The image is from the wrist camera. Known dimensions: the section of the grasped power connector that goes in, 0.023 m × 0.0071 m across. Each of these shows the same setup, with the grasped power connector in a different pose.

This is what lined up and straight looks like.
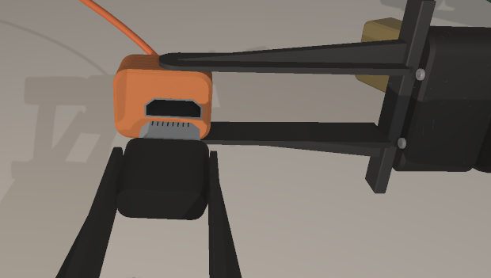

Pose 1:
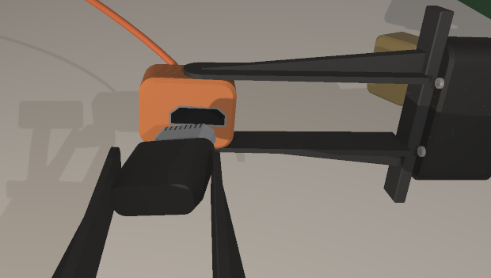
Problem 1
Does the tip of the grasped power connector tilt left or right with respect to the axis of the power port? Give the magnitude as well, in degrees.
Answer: Right, 10.7°

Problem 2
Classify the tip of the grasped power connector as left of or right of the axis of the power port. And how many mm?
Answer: Left, 5 mm
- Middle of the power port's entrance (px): (197, 116)
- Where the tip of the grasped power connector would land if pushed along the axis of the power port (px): (187, 111)

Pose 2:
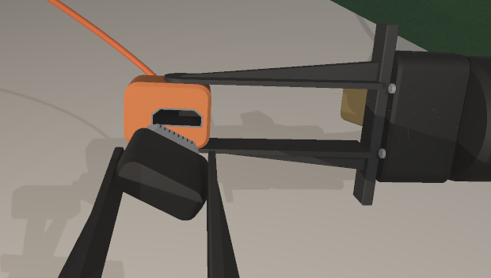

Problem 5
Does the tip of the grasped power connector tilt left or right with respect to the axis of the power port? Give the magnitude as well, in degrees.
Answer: Right, 1.4°
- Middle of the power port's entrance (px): (177, 117)
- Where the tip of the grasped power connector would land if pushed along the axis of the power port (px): (177, 112)

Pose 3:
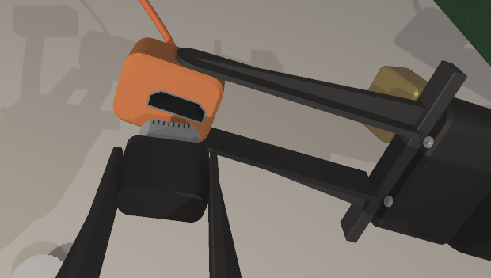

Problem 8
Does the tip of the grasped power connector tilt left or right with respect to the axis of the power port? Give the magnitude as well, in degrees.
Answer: Left, 4.4°
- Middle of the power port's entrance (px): (177, 105)
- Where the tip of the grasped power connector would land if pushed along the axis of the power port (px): (175, 114)

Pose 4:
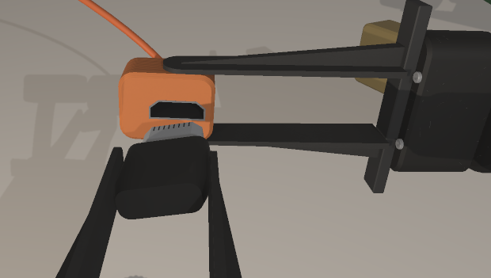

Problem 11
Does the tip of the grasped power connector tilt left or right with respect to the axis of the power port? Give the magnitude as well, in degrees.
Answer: Right, 2.4°

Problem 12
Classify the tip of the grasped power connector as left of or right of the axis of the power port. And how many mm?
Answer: 0 mm
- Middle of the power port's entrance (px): (177, 110)
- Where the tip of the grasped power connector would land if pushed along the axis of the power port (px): (176, 106)
